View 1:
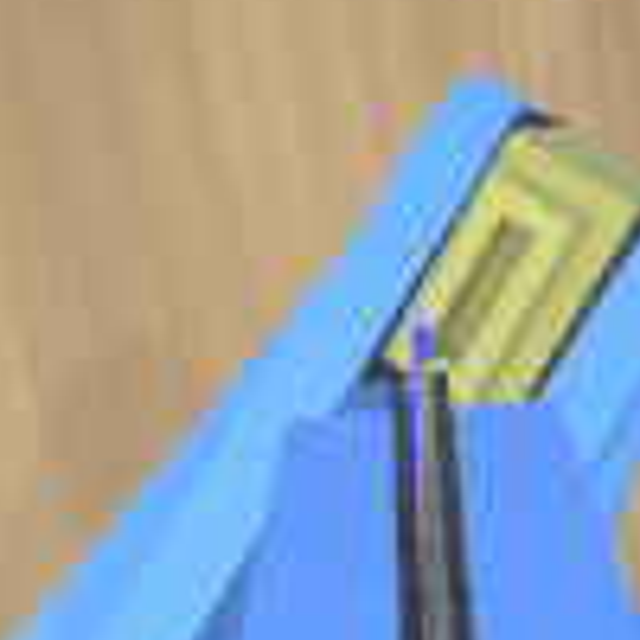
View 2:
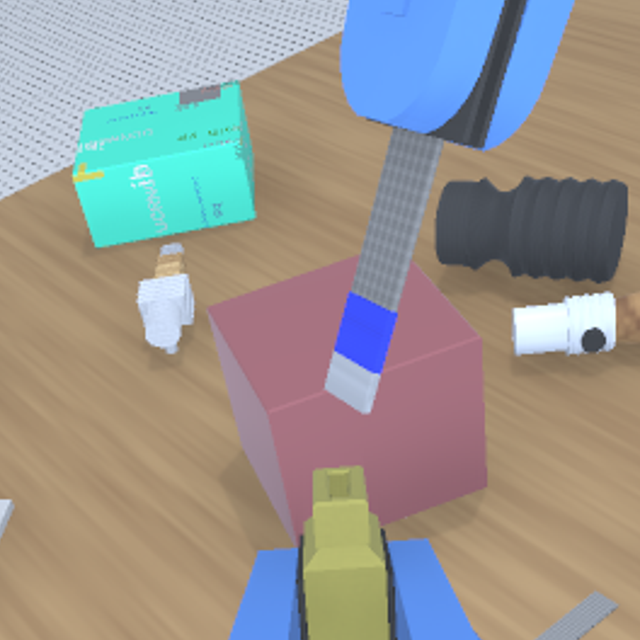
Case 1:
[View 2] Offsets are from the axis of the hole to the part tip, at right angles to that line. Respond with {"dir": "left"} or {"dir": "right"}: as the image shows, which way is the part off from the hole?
{"dir": "right"}

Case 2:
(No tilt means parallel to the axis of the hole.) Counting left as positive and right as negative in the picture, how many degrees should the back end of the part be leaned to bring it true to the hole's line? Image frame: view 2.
19°

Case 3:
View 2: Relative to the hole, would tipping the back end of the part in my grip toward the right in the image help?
No

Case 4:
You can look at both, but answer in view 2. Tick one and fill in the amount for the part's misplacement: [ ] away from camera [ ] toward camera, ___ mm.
Toward camera, 3.7 mm

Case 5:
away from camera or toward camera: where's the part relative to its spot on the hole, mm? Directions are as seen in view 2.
toward camera, 3.7 mm
